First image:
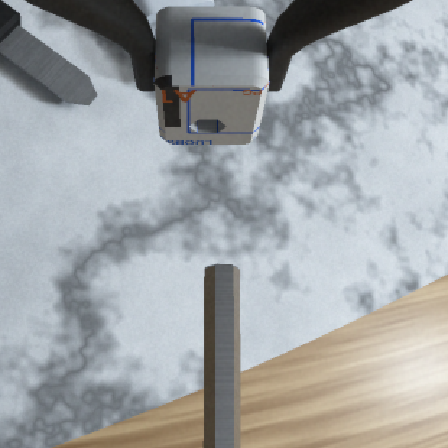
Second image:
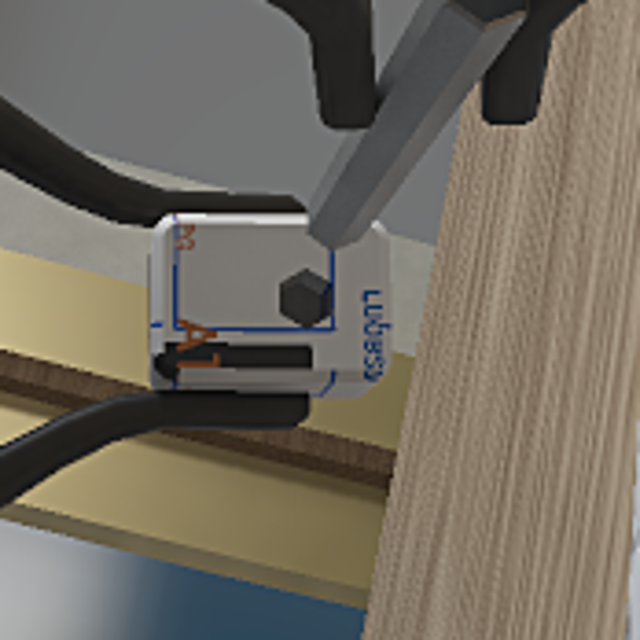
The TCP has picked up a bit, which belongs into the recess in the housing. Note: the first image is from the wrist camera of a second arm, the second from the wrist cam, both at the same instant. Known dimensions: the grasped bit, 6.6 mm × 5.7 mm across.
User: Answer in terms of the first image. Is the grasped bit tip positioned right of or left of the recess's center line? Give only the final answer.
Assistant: right
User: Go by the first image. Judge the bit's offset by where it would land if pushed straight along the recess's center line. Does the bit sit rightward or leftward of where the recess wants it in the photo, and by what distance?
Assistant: Rightward, 2.4 mm
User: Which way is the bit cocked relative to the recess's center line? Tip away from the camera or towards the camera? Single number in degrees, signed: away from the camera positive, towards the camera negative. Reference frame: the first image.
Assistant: -1
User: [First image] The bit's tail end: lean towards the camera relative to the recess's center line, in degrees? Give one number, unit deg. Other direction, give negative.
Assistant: -1
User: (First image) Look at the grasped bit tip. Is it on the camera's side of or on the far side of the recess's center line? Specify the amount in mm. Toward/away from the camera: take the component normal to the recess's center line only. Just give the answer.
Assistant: 0.4 mm to the camera's side
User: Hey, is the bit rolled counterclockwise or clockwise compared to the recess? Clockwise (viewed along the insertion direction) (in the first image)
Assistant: clockwise
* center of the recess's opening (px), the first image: [207, 126]
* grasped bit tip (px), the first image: [221, 266]
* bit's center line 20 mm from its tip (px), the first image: [222, 375]
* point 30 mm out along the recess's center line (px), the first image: [208, 275]
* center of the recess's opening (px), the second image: [306, 298]
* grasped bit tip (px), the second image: [334, 222]
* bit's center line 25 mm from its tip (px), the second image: [376, 156]
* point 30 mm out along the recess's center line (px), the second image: [341, 241]
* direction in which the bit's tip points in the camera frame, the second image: [-0.18, 0.17, 0.97]
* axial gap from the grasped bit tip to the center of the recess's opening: 28.5 mm
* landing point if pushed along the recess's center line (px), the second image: [301, 279]
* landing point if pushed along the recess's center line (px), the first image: [220, 125]
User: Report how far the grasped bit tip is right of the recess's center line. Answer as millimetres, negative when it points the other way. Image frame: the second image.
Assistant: -0.6
